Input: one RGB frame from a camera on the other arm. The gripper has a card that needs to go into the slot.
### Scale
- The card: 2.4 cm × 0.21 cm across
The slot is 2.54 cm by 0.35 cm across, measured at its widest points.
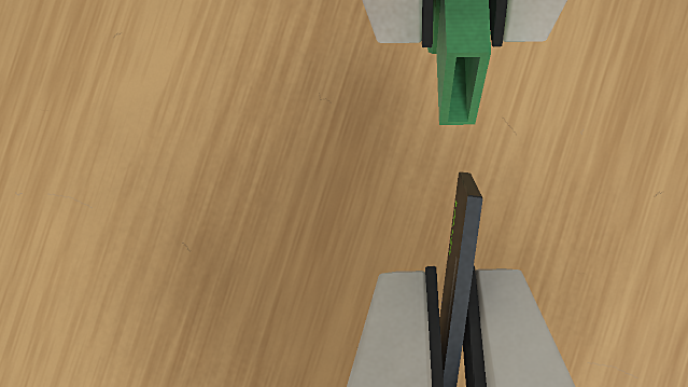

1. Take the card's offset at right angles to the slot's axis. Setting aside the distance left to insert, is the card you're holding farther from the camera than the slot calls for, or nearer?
Nearer

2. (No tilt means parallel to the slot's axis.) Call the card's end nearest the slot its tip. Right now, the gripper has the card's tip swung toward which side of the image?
Right

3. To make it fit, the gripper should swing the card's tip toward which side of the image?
Left

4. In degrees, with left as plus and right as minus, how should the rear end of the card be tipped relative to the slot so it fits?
-10.1°

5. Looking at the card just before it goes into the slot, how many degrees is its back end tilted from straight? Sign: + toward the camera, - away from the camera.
-24.9°

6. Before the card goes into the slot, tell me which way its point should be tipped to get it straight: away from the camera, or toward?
Away

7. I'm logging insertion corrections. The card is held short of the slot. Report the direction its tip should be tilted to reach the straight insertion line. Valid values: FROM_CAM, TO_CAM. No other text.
FROM_CAM
